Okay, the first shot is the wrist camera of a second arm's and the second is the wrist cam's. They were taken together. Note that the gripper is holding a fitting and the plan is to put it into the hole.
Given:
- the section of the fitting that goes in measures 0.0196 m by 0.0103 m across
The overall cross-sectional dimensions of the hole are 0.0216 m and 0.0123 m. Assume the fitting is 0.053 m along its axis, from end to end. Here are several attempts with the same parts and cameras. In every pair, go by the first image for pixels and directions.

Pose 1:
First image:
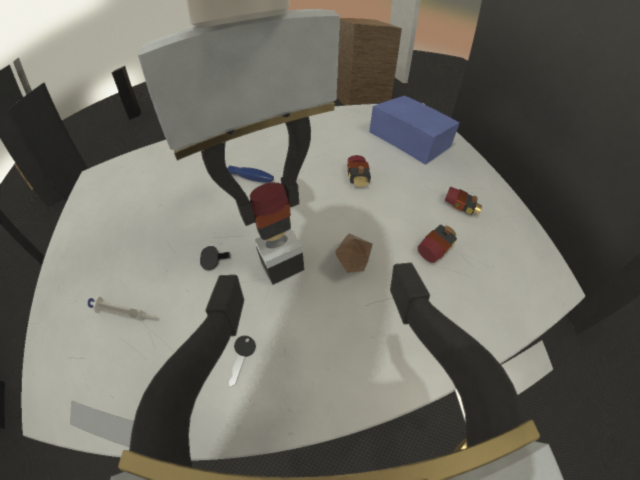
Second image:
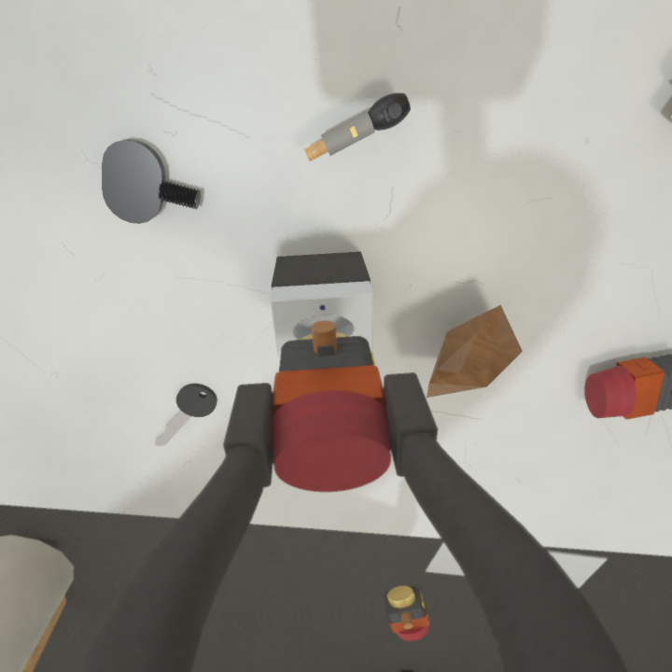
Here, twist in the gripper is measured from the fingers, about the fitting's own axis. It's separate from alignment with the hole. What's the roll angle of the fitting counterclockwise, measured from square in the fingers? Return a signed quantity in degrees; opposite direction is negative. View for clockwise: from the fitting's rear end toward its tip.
0
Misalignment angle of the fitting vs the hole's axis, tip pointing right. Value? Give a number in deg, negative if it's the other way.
0
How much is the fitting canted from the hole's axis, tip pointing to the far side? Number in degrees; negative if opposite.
0
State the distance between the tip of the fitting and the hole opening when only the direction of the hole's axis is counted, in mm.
9.4

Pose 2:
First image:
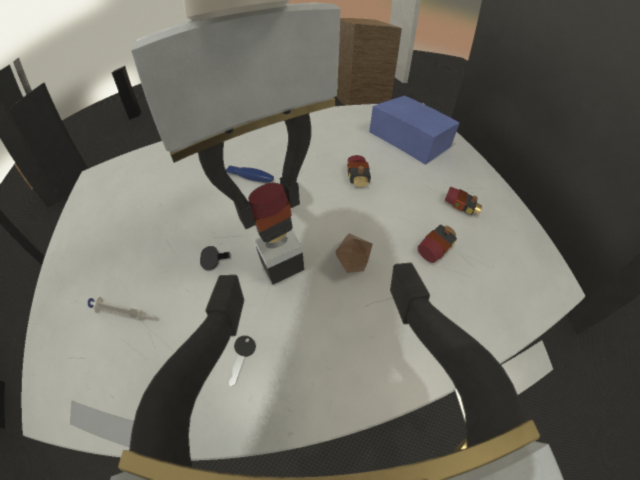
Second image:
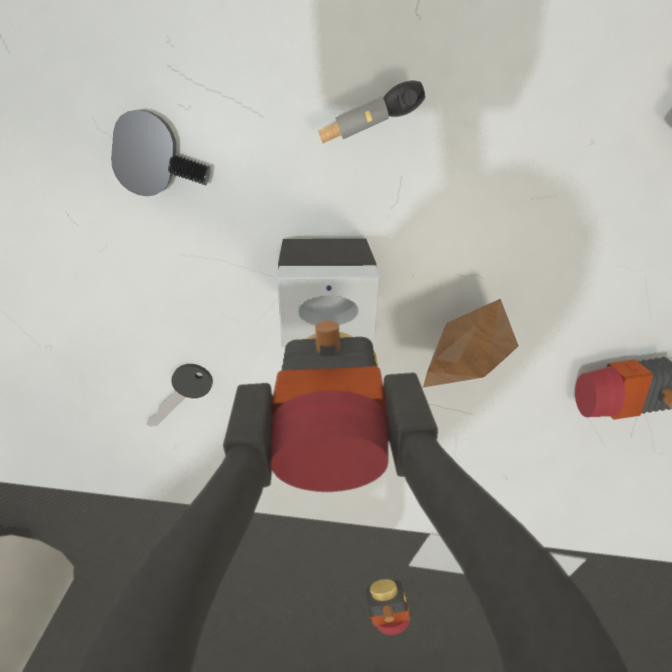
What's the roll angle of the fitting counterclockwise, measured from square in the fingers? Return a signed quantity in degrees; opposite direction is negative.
0
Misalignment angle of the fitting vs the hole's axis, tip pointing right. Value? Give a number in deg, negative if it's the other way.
2
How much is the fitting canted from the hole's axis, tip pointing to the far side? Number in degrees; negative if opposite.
1
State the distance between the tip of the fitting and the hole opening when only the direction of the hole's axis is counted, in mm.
13.6
